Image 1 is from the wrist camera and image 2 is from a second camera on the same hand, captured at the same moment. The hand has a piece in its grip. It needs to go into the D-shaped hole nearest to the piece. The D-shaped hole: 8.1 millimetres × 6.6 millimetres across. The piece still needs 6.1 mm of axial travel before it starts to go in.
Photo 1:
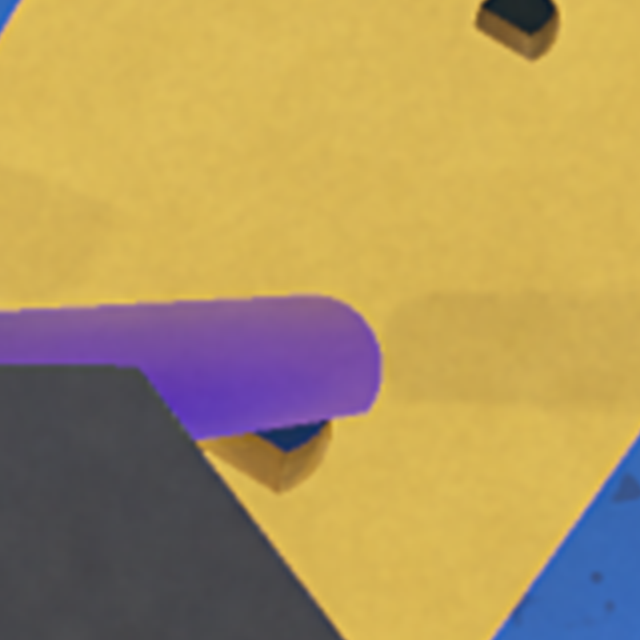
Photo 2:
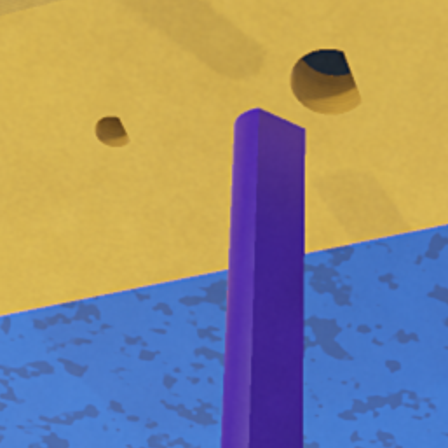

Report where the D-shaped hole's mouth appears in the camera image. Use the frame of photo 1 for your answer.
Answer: (251, 422)
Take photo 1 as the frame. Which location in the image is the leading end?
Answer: (311, 367)
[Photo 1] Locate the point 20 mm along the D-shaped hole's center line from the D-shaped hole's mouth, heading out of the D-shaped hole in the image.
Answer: (222, 549)
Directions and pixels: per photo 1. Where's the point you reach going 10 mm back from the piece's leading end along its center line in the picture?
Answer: (240, 375)
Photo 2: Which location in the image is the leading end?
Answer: (269, 127)
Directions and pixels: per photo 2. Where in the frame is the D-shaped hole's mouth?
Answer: (329, 82)
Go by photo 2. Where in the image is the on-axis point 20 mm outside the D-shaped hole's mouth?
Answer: (313, 206)
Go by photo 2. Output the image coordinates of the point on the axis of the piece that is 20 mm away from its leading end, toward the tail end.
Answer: (265, 309)
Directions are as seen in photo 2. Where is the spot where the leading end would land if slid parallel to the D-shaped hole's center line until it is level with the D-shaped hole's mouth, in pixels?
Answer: (276, 92)
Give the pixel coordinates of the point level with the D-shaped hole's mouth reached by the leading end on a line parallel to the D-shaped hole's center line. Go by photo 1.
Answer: (317, 334)
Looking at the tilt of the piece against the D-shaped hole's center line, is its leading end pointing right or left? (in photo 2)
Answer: left
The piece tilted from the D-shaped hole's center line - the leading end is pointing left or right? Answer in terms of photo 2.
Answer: left
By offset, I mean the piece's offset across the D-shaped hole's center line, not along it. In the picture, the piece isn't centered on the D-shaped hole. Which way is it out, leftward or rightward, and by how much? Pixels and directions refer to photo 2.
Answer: Leftward, 5.3 mm
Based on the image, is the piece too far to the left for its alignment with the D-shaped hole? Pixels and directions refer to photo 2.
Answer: Yes
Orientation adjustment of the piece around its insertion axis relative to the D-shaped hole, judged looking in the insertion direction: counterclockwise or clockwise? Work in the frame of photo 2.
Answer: clockwise
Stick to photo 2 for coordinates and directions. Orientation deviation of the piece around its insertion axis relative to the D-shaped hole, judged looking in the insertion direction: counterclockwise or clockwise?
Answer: counterclockwise
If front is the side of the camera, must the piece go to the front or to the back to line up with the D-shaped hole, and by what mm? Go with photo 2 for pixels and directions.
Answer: To the front, 2.2 mm.
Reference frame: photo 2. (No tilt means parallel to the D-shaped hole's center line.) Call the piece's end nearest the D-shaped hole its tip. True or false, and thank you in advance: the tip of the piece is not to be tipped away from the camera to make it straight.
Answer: False
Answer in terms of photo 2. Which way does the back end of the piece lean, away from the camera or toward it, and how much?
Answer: Away from the camera, 20 degrees.
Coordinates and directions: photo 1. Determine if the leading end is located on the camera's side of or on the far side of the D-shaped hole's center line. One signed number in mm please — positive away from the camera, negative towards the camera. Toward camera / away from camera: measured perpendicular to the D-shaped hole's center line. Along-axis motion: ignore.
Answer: -5.2
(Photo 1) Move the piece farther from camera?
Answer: Yes
